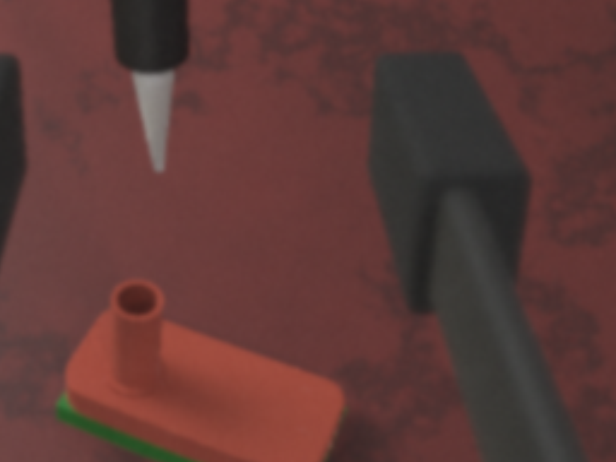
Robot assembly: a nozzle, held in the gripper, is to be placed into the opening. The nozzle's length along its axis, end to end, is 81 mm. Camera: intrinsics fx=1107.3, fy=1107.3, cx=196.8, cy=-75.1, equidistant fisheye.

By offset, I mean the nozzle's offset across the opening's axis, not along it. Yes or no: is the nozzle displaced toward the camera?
Yes
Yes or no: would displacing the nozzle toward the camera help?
No
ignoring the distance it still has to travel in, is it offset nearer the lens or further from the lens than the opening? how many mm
nearer the lens, 4.1 mm
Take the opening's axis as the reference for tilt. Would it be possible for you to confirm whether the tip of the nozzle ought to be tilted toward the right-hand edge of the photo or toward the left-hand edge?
It ought to be tilted toward the left-hand edge.
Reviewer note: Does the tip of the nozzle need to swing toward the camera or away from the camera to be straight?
The tip needs to swing 4° away from the camera.
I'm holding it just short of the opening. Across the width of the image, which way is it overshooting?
To the right.
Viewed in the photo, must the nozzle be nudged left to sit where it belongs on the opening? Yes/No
Yes
